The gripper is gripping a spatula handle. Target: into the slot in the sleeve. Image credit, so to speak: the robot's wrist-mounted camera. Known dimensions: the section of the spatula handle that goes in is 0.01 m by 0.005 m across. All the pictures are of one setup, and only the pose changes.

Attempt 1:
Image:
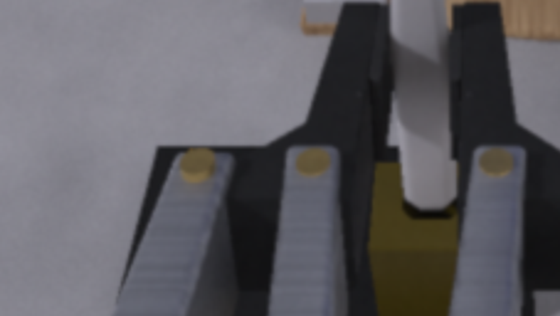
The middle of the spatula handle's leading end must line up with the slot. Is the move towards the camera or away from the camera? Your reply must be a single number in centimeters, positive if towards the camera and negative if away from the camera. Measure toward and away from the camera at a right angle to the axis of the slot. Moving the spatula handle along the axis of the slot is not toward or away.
0.00

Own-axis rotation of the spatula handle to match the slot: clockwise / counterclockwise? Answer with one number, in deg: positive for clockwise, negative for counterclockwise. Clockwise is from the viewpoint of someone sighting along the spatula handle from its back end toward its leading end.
0

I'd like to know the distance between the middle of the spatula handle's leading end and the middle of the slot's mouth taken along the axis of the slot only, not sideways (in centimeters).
0.10 cm

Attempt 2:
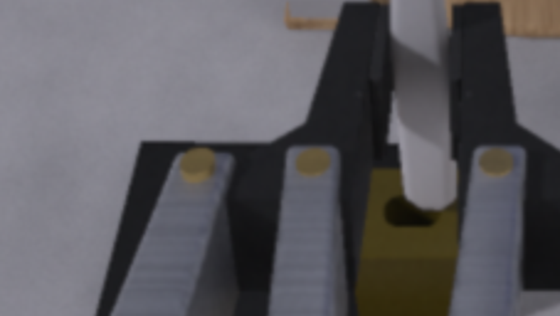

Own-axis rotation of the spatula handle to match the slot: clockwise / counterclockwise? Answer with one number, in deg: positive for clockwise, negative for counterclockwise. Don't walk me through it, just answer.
-6

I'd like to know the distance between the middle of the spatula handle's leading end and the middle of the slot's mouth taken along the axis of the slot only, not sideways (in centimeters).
0.42 cm

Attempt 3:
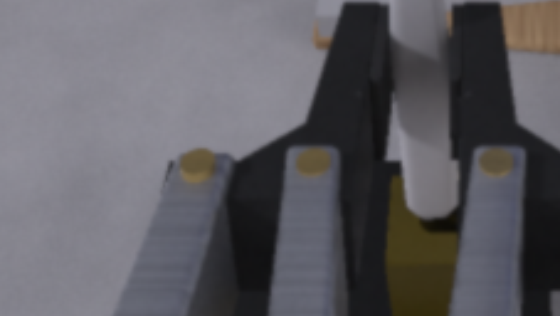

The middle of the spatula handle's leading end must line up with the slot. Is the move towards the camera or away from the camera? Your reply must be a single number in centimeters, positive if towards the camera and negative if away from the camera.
0.11

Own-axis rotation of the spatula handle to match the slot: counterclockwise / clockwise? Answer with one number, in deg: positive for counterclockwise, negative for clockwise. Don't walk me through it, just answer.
-6

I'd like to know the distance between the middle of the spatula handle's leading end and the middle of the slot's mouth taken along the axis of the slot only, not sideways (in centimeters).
0.12 cm

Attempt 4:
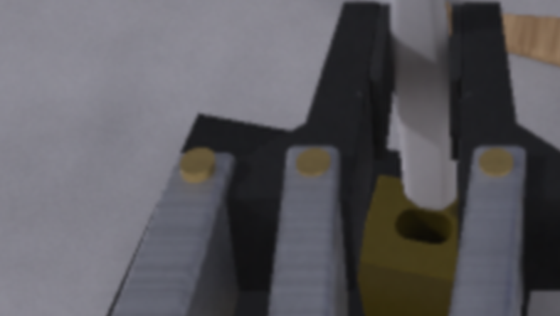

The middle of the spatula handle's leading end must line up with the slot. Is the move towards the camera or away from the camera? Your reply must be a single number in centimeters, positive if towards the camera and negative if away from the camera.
0.16

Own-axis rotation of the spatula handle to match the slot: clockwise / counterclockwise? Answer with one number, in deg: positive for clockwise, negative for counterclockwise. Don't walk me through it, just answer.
2

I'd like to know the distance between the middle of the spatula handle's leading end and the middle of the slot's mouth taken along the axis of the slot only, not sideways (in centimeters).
0.65 cm

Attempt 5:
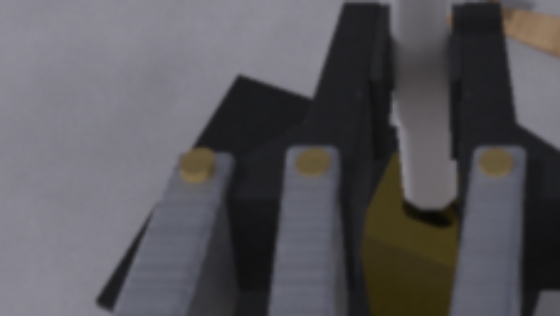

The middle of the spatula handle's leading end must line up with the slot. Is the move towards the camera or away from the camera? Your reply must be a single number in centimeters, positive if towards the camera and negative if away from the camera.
0.03

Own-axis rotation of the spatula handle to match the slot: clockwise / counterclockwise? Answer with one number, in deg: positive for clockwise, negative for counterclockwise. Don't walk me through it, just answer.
20

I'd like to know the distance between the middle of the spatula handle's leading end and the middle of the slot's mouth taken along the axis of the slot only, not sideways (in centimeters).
0.22 cm

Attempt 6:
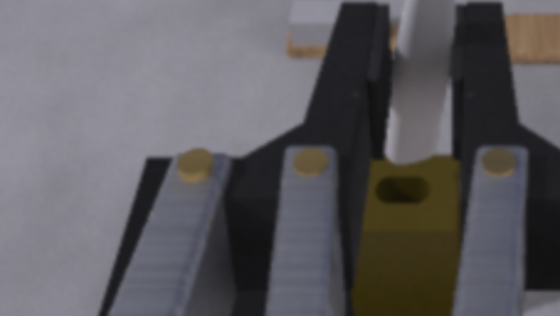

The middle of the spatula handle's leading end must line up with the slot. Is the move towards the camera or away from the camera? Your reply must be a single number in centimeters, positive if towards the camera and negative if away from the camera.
-0.04

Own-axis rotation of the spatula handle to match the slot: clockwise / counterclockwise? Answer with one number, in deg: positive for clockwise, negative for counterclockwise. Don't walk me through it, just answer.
14

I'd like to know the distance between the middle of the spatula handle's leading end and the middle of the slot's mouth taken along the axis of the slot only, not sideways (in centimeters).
1.19 cm

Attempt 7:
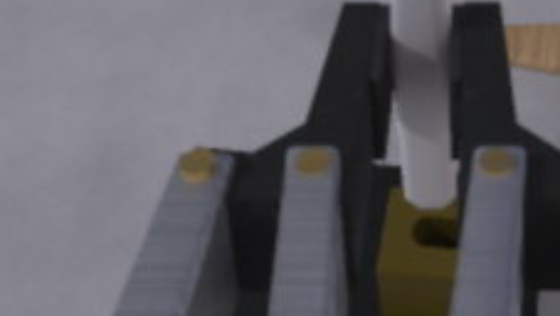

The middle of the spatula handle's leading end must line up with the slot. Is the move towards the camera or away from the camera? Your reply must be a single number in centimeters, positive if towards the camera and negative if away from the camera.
-0.12

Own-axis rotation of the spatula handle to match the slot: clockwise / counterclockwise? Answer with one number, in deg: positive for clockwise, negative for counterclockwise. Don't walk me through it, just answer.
6

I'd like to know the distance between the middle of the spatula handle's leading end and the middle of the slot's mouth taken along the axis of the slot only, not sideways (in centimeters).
1.51 cm

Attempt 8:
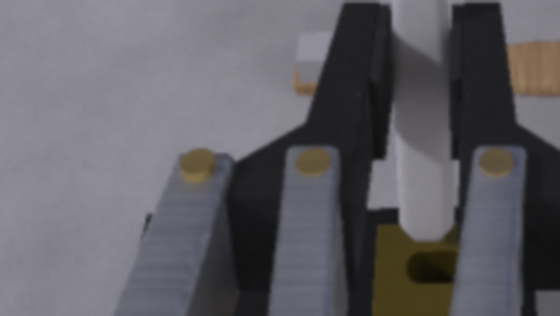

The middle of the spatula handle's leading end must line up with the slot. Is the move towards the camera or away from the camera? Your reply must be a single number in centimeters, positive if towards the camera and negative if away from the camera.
0.33

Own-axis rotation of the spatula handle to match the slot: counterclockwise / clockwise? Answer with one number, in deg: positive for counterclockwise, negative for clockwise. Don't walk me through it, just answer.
2

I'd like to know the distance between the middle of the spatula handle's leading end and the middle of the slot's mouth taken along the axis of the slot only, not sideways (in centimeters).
0.63 cm
